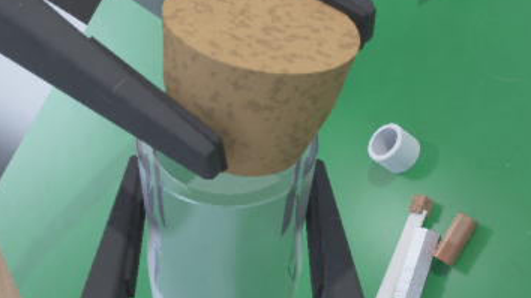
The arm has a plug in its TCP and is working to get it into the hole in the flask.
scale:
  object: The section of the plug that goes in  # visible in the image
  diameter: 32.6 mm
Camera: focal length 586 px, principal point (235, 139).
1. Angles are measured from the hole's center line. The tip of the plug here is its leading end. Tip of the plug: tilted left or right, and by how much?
Left by 7°
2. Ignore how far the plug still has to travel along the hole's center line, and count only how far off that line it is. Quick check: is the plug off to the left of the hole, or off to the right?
It's off to the right.
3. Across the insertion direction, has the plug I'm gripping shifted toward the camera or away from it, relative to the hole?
It has shifted toward the camera.
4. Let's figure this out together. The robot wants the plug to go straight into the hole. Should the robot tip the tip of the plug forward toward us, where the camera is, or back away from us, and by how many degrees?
Back away from us, 9 degrees.
